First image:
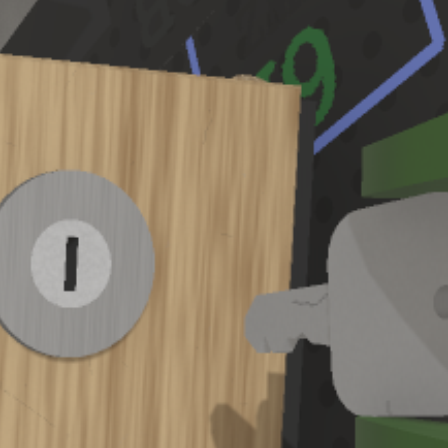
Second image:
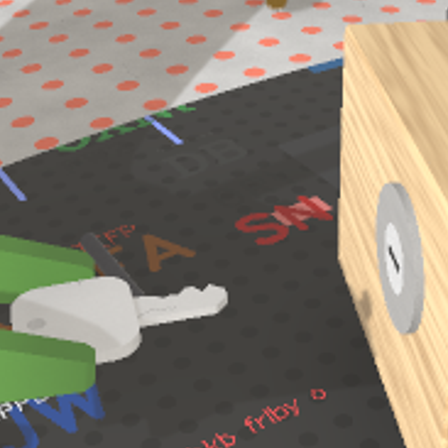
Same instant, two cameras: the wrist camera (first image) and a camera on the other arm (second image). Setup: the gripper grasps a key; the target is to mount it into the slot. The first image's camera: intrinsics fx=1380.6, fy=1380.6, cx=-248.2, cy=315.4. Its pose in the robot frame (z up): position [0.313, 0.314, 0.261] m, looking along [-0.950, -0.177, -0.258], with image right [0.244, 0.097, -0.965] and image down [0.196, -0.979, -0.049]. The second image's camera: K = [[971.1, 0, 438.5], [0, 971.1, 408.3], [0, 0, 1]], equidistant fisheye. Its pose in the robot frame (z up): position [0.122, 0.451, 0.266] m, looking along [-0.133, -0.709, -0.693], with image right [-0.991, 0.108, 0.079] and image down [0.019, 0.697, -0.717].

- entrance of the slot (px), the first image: [71, 263]
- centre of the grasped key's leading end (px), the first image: [250, 327]
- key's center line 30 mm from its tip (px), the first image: [390, 310]
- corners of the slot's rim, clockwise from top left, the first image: [66, 236], [78, 237], [75, 291], [63, 290]
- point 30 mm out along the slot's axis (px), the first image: [168, 260]
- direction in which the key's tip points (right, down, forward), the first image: [-0.24, 0.08, 0.97]
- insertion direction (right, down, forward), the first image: [-0.26, -0.02, 0.97]
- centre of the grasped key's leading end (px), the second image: [226, 295]
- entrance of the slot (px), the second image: [394, 258]
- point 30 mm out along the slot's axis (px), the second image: [250, 275]
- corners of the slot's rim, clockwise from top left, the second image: [388, 242], [399, 267], [399, 275], [388, 250]
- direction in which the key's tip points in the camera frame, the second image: [0.92, -0.19, 0.34]
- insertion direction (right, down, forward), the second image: [0.96, -0.14, 0.26]
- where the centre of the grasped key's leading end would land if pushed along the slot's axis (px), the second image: [381, 276]
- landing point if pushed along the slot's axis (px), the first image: [128, 322]
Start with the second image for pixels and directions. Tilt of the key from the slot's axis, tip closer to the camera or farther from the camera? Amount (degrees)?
farther, 5 deg
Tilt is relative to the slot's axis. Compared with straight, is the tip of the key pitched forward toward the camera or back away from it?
The tip is pitched back away from the camera.
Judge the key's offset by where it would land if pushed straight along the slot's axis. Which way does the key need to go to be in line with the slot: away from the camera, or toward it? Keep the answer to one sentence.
It needs to go toward the camera.
